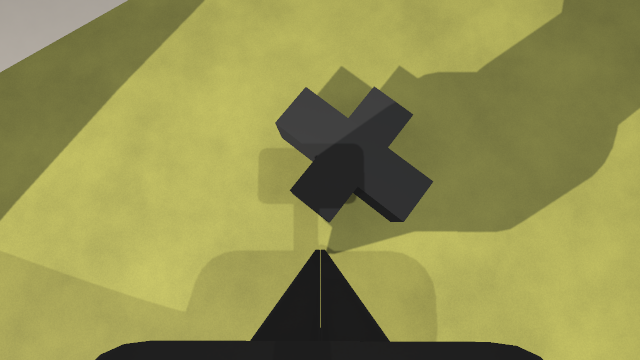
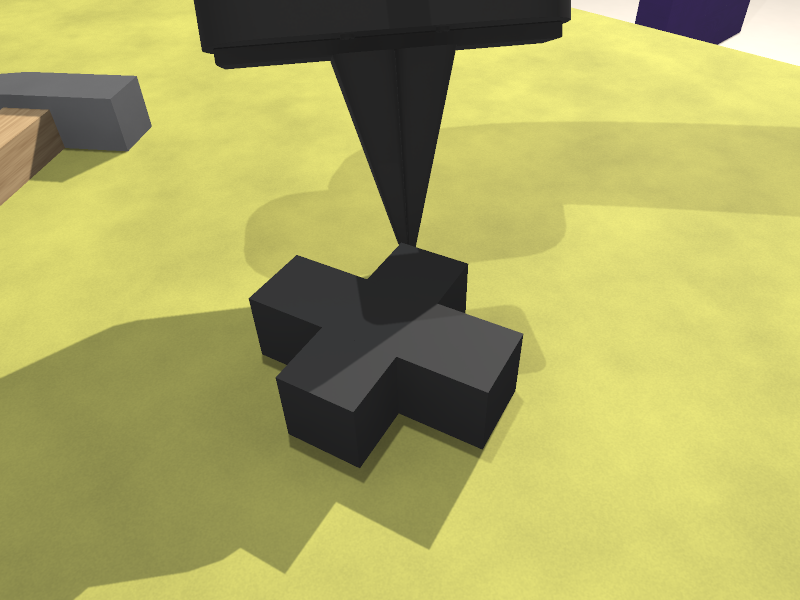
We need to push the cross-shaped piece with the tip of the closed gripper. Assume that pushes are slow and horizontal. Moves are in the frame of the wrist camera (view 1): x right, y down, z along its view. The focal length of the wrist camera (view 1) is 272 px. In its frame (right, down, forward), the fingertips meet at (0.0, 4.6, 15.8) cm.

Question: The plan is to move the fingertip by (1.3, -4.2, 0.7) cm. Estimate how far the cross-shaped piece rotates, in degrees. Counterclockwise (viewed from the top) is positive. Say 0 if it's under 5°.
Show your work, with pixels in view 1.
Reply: The push goes from (320, 258) to (341, 185).
In view 1, it goes mostly up.
The center of mass is at (350, 157).
The push's line passes through the center of mass.
Pushing up, through the center of mass, slides it with almost no turn.
Answer: 0

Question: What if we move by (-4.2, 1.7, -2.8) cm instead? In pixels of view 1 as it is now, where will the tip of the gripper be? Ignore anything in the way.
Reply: (231, 311)
